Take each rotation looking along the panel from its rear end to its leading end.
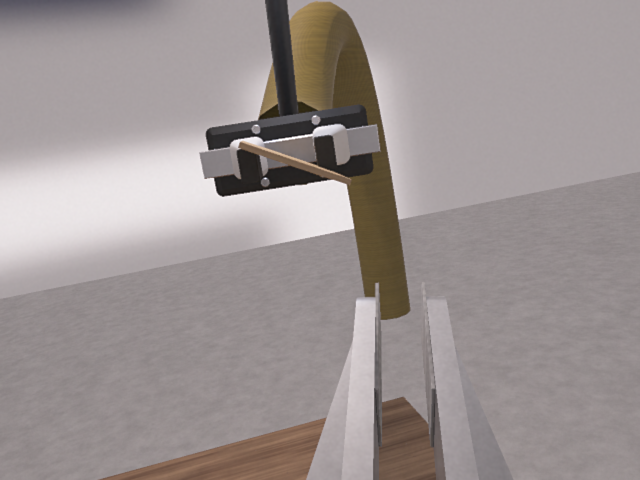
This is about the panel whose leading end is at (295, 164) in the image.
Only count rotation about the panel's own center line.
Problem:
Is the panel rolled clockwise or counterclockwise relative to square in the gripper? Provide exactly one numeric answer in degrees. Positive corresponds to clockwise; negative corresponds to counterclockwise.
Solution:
-28
